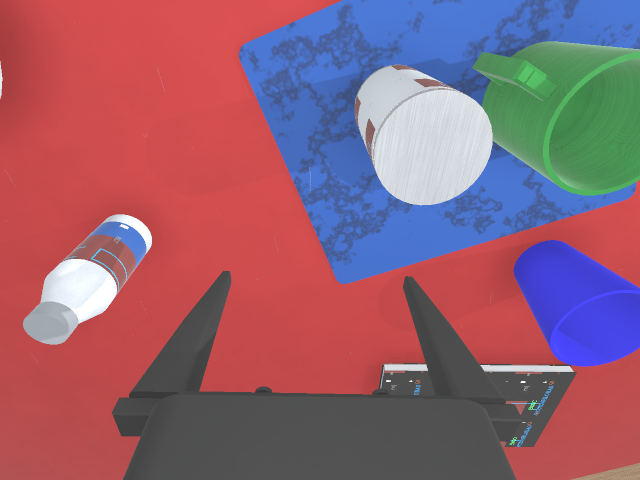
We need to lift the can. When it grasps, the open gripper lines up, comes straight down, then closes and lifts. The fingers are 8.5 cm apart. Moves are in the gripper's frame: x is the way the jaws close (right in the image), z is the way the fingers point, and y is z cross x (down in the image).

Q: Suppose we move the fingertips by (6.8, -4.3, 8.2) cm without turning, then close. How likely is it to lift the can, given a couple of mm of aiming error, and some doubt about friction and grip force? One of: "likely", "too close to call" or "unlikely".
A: likely

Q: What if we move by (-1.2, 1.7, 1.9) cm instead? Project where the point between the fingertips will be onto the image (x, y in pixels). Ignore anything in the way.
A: (295, 282)

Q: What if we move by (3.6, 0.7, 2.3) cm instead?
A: (381, 266)

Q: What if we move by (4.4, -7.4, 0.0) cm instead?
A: (438, 130)

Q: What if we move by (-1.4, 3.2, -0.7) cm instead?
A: (288, 336)
